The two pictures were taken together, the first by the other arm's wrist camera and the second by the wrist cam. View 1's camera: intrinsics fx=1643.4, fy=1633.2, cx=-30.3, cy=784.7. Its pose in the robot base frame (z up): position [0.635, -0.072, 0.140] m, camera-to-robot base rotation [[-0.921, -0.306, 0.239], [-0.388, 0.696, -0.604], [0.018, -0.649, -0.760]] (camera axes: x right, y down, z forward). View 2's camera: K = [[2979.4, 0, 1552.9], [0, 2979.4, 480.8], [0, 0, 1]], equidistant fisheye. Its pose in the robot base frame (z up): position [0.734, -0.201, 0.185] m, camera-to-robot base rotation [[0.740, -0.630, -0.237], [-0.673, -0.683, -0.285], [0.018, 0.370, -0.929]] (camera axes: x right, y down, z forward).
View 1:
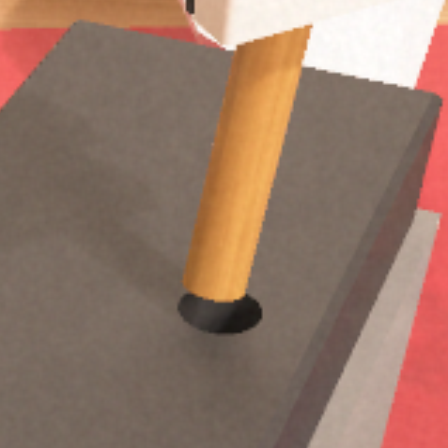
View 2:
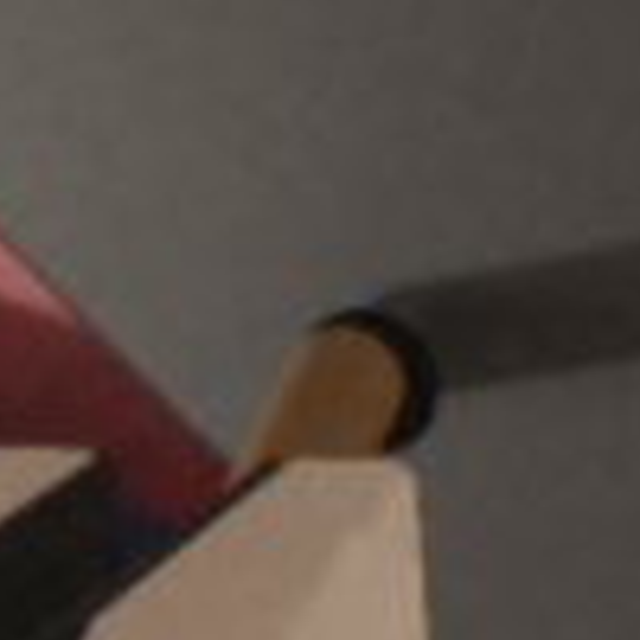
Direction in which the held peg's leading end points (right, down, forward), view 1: [-0.13, 0.75, 0.65]
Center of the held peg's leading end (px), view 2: [346, 379]
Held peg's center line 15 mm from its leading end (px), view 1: [255, 113]

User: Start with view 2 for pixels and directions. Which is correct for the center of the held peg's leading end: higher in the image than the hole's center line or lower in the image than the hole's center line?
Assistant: Higher

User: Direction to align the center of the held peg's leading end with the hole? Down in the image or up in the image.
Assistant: Down
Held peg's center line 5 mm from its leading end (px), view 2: [320, 433]

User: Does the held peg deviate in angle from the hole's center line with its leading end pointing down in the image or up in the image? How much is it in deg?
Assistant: Up, 9 degrees
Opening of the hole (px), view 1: [220, 310]
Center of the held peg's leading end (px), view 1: [213, 286]
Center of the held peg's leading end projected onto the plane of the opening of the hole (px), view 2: [365, 360]
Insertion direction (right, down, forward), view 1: [-0.02, 0.65, 0.76]
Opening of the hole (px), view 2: [367, 382]
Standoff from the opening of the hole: 2.6 mm
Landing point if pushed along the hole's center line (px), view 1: [209, 312]

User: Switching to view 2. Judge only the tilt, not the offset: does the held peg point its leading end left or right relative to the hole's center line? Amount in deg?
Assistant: Left, 5 degrees

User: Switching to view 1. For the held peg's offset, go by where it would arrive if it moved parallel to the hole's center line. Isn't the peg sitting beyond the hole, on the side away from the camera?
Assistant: No

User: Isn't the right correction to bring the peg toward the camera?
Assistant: No

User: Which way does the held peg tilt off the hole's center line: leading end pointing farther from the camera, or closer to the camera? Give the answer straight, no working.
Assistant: Closer
